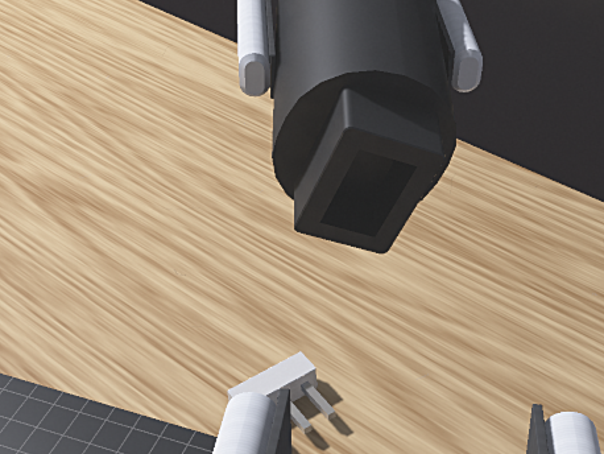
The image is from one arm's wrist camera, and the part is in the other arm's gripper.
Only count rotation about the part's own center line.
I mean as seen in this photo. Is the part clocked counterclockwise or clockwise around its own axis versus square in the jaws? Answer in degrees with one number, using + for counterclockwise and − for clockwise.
-20
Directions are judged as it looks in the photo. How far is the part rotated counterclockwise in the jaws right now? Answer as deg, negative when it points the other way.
-20
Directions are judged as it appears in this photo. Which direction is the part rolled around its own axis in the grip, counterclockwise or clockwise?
Clockwise
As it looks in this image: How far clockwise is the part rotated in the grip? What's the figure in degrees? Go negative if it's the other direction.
20
